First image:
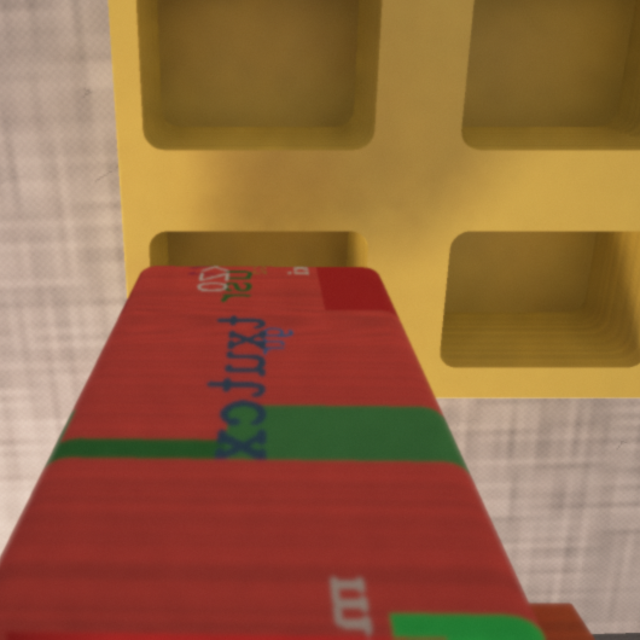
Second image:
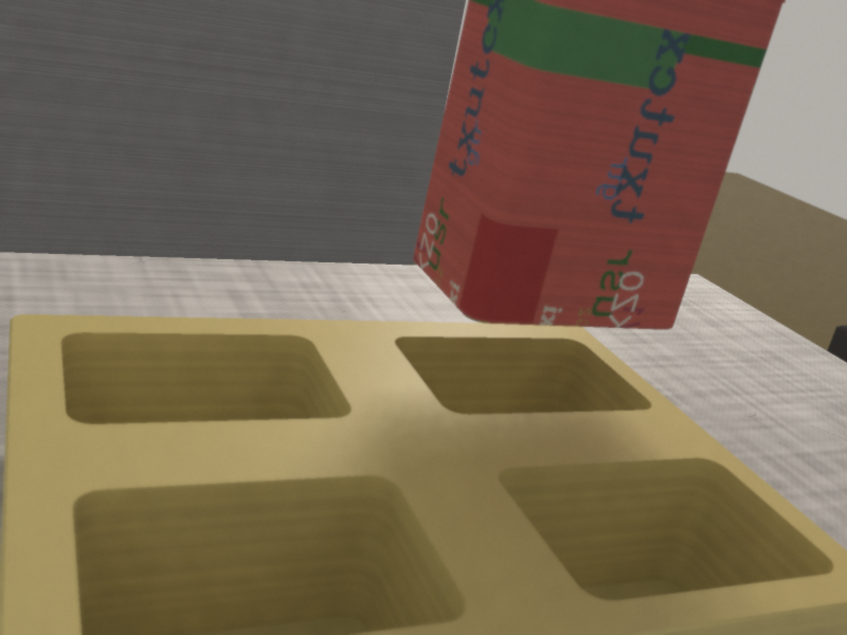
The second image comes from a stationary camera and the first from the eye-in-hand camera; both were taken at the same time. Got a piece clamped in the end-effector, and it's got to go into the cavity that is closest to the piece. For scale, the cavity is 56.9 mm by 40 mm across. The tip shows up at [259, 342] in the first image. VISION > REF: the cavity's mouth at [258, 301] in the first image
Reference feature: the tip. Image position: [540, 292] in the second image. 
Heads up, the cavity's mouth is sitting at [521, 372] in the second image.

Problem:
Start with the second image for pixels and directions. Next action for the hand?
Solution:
It's lined up and straight, so slide it straight in.
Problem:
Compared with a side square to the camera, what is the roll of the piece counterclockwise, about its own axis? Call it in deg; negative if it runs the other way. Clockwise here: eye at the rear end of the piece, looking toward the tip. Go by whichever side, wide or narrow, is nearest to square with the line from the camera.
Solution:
+33
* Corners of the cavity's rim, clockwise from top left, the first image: [148, 231], [369, 231], [361, 367], [155, 367]
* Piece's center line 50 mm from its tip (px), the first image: [256, 498]
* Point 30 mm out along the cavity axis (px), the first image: [259, 361]
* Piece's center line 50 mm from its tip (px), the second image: [597, 85]
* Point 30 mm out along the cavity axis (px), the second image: [549, 260]
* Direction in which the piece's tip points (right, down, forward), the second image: [-0.20, 0.90, 0.38]
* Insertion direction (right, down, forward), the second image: [-0.19, 0.91, 0.37]
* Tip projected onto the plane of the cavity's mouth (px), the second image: [520, 371]
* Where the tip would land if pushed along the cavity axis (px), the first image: [258, 302]
